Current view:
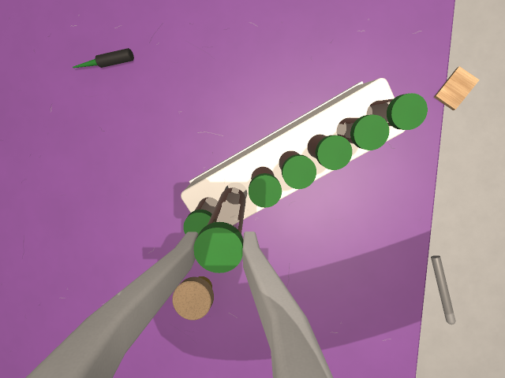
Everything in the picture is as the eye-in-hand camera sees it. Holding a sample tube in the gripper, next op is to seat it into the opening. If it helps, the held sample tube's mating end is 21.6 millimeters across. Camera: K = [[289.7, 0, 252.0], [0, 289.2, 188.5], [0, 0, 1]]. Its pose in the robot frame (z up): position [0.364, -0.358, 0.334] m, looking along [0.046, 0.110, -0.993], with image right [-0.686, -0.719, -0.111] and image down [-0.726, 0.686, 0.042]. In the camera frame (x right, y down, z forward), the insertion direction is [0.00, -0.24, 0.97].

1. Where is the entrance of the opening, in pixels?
[235, 193]
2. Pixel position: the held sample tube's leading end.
[233, 199]
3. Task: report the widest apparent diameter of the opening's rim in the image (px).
23 px
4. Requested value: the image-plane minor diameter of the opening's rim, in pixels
22 px
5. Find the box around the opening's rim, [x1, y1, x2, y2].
[224, 182, 247, 204]
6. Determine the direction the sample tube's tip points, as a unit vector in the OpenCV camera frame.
[0.02, -0.25, 0.97]
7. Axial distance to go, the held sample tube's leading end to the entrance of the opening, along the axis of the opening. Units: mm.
Unclear when looking along the axis: about 22 to 51 mm. A side view would help.
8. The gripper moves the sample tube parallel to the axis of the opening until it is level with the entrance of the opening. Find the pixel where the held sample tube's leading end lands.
[235, 189]
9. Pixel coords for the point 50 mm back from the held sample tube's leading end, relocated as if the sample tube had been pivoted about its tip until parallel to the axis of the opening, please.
[228, 220]
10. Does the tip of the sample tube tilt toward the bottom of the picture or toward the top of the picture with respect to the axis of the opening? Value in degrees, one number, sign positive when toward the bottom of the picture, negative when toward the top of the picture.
-1
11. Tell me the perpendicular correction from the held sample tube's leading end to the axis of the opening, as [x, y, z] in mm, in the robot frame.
[-2.7, 2.6, -0.8]
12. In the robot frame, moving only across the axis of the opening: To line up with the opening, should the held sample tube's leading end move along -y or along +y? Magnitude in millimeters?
+y, 2.6 mm
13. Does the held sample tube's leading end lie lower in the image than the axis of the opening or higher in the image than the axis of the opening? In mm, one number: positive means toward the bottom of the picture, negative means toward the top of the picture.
-3.8
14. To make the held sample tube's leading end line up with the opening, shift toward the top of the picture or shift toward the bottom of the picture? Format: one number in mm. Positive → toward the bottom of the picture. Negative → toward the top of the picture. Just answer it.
3.8
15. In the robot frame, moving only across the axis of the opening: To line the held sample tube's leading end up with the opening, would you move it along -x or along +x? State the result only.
-x
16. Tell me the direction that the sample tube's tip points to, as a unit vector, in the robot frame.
[0.21, -0.07, -0.97]
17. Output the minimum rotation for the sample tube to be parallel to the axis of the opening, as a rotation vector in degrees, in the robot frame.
[1, 0, 0]
